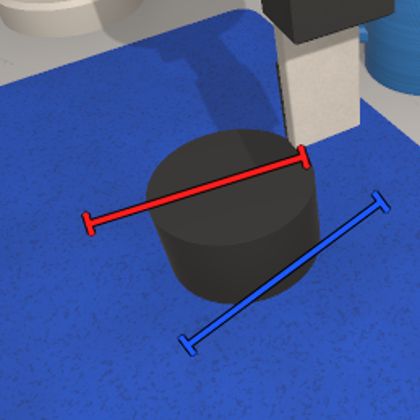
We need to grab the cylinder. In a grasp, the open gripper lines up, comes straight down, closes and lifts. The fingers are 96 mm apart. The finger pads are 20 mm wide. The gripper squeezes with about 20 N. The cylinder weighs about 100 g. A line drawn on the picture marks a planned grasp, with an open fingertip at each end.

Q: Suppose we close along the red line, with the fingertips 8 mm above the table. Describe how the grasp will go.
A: It slips out as the fingers close.
